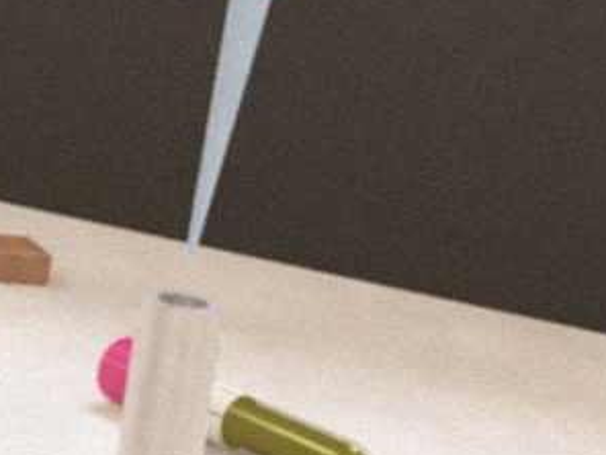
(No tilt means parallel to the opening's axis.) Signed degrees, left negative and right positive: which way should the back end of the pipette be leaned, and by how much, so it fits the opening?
-4°
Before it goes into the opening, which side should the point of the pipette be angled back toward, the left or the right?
It should be angled back toward the right.
